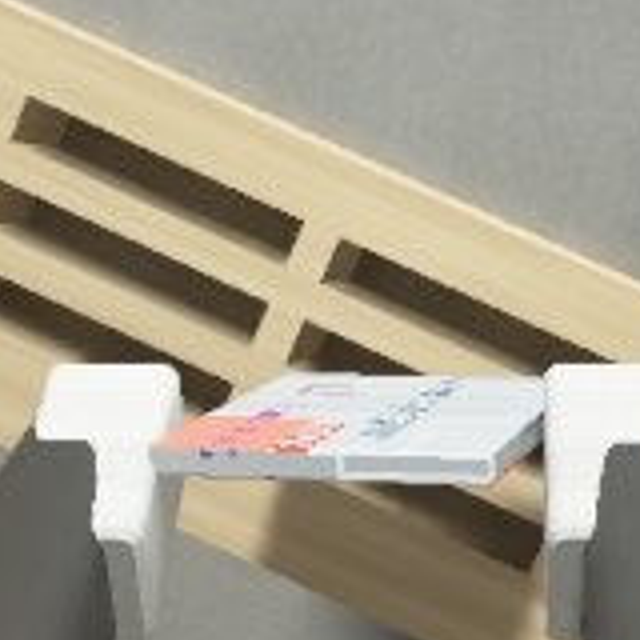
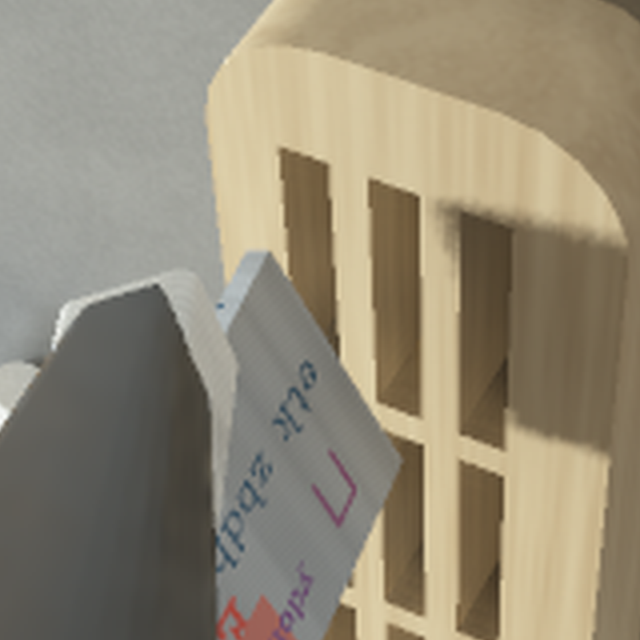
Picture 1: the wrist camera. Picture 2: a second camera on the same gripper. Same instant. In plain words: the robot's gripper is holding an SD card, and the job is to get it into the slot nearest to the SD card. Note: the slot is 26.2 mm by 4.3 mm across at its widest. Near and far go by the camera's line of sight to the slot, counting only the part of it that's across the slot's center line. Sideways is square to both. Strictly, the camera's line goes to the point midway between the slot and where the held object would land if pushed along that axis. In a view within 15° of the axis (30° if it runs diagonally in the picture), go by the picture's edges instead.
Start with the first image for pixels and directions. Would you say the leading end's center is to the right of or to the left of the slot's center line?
Right

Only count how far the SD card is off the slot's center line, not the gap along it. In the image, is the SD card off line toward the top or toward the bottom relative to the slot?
Toward the top

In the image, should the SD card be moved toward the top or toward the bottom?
Bottom

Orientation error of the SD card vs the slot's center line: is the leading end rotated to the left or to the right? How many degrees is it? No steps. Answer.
Right, 5 degrees

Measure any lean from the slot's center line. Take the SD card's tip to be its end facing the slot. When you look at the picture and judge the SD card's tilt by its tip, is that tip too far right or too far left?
The tip is too far right.

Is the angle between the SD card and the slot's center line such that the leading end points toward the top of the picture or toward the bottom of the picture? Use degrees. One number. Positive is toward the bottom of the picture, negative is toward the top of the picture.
-5

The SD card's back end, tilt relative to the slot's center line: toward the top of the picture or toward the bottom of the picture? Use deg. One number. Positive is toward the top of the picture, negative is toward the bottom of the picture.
-5

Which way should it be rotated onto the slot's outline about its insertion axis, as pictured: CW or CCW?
CW

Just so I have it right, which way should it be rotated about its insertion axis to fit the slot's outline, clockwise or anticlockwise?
Clockwise

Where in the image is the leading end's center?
[431, 389]

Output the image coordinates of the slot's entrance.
[434, 406]

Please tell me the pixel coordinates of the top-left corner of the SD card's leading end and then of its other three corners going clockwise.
[289, 373], [577, 379], [577, 405], [289, 398]

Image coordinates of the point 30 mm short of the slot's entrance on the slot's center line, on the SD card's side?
[366, 438]

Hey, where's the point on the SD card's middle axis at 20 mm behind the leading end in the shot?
[365, 433]

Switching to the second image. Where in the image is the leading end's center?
[329, 358]

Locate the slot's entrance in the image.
[396, 305]

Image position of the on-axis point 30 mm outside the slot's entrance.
[206, 586]

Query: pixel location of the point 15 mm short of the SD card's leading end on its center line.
[255, 509]

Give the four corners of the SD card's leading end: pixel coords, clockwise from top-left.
[247, 248], [270, 247], [403, 458], [381, 458]

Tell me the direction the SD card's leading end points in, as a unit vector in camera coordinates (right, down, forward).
[0.34, -0.78, 0.53]

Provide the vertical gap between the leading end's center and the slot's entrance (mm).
7.2 mm

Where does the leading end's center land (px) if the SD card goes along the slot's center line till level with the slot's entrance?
[372, 295]

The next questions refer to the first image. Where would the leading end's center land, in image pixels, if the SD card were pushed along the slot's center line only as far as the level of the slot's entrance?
[445, 383]
